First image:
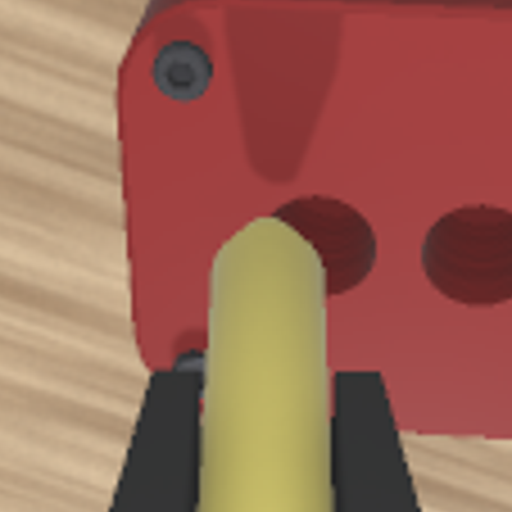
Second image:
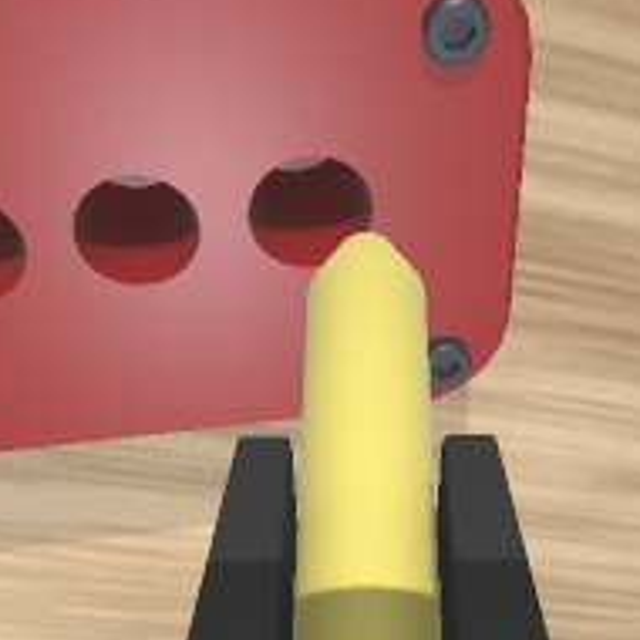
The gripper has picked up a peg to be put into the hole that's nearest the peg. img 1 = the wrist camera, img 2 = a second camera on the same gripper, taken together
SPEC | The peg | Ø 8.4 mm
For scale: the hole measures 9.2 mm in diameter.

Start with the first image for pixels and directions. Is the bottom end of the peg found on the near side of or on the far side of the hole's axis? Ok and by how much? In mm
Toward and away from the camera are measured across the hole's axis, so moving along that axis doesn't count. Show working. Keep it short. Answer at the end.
The first image: tip at (267, 240), hole at (318, 247)
The second image: tip at (366, 257), hole at (310, 213)
Let g be the gap along the axis, d the offset away from the first image's camera, and s the offset to the right in the first image
s ≈ -4.0 mm
In the first image it looks 0.3 mm out along the axis: 0.52 g + 0.85 d + 0.02 s = 0.3
In the second image it looks 3.6 mm out along the axis: 0.56 g - 0.79 d - 0.24 s = 3.6
Solving: g = 2.9 mm, d = -1.3 mm
Answer: near side, 1.3 mm
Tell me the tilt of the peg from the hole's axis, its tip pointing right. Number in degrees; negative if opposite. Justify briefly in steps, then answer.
Tip at (267, 240)
30 mm back along its center line: (265, 488)
If it were straight, that would be at (205, 483)
The difference has a component of 59.3 px right
At about 15.81 px/mm, that's 59.3 / 15.81 = 3.8 mm
Its tail end leans asin(3.8 / 30) = 7° that way, so its tip points left
Answer: -7
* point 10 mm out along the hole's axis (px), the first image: (304, 316)
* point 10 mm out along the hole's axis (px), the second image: (325, 300)
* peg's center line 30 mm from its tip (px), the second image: (366, 569)
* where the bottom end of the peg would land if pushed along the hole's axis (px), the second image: (361, 233)
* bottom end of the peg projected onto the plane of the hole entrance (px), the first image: (272, 221)
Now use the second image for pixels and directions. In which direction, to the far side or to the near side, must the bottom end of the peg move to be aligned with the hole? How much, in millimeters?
near side, 2.5 mm
